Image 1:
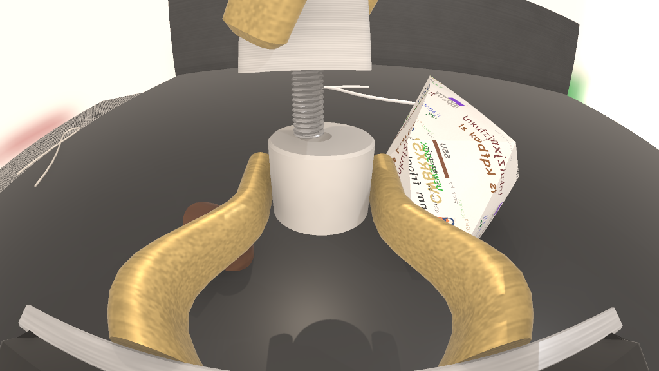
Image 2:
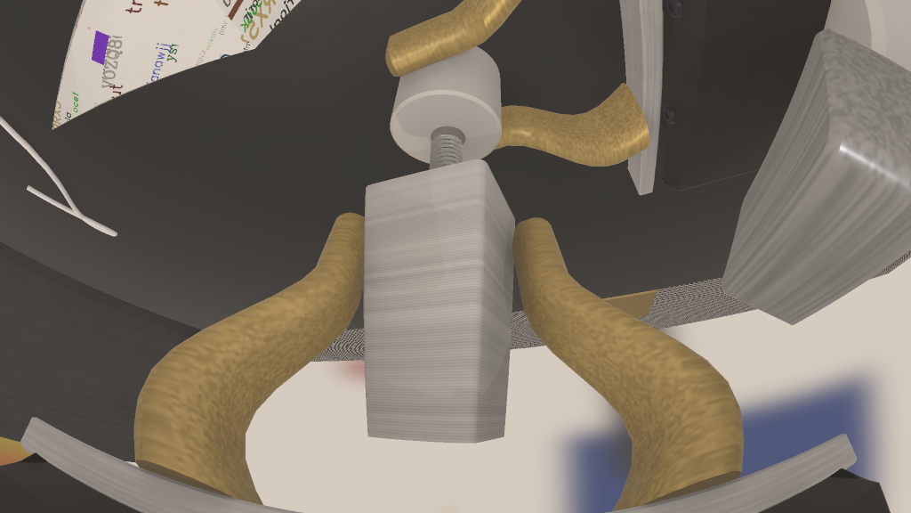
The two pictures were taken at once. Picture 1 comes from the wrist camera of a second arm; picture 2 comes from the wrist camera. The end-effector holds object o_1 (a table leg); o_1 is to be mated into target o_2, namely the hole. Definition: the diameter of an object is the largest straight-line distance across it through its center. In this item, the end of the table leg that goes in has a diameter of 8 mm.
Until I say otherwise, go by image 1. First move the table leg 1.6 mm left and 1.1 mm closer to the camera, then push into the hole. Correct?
No. That move goes the wrong way. Swing the table leg's back end 2° farther from the camera, pivoting on its tip. Move the table leg 1.6 mm right and 1.1 mm closer to the camera. Then slide it straight in.
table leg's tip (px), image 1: (308,133)
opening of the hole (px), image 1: (315,136)
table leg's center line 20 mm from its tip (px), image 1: (307,54)
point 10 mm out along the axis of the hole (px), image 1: (315,96)
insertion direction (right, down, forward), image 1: [-0.02, 0.87, 0.49]
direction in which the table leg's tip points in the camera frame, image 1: [0.00, 0.85, 0.52]
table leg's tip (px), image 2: (446,143)
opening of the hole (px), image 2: (448,138)
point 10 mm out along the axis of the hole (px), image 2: (445,170)
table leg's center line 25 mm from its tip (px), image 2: (444,234)
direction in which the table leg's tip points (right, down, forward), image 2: [0.01, -0.91, 0.41]
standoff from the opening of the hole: 0.3 mm
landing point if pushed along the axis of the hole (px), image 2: (446,143)
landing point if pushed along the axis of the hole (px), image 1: (308,134)
